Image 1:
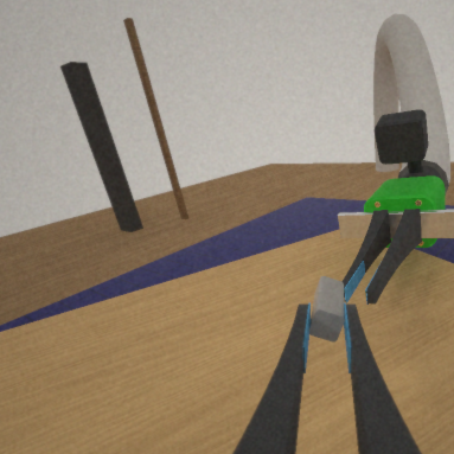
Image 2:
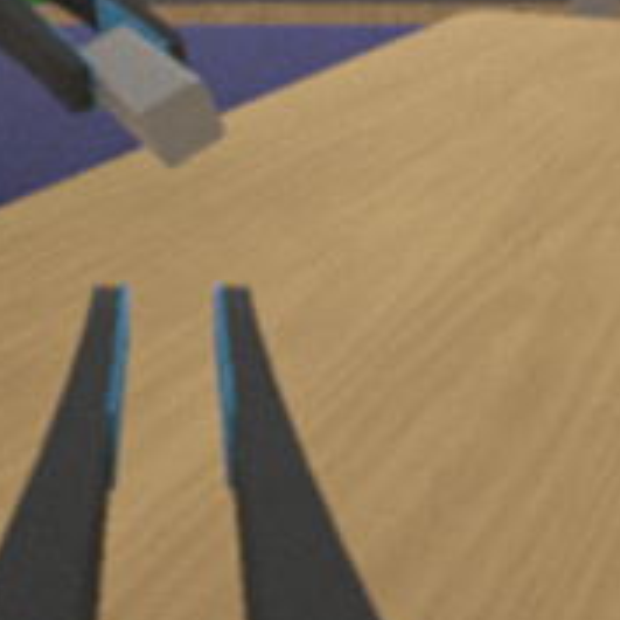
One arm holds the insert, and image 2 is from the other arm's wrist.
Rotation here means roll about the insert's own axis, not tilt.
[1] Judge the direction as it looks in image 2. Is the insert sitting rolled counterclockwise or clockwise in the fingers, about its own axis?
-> Counterclockwise

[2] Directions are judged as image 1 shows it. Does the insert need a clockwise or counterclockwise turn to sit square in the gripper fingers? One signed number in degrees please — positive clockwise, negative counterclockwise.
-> -18

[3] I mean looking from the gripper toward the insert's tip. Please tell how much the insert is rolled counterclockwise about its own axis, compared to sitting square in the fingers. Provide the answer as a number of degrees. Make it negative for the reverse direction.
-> -18
